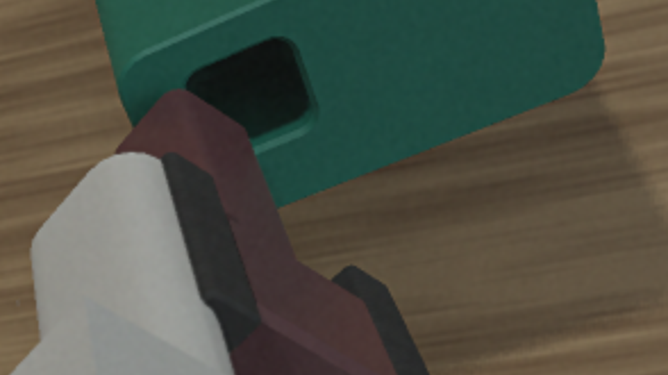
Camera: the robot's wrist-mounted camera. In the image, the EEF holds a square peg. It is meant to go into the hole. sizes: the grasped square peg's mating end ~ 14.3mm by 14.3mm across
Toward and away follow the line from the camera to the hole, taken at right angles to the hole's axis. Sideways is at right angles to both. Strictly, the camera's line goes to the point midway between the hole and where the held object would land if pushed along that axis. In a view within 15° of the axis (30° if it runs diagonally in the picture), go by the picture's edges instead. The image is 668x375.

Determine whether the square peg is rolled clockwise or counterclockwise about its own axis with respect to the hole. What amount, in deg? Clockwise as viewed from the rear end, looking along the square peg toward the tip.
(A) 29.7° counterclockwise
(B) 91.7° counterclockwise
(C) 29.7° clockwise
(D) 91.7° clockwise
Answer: A

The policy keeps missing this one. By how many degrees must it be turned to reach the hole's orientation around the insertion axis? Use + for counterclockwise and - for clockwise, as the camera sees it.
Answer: -29.7°

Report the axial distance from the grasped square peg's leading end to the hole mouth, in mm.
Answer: 1

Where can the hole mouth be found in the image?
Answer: (250, 102)

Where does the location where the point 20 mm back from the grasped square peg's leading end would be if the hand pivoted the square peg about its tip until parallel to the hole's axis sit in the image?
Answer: (206, 230)

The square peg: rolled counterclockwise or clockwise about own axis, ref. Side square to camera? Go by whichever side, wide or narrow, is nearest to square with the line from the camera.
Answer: counterclockwise

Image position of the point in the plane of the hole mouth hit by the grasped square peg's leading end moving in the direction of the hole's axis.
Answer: (178, 142)

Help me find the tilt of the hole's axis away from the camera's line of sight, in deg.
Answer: 31.1

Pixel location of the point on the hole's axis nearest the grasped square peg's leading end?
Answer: (252, 107)

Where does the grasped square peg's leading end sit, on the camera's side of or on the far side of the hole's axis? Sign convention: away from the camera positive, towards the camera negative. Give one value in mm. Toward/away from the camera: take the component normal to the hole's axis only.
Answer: 2

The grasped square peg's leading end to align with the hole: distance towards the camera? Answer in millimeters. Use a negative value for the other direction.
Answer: 2

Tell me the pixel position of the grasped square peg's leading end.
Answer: (180, 148)

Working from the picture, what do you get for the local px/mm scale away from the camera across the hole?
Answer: 6.5
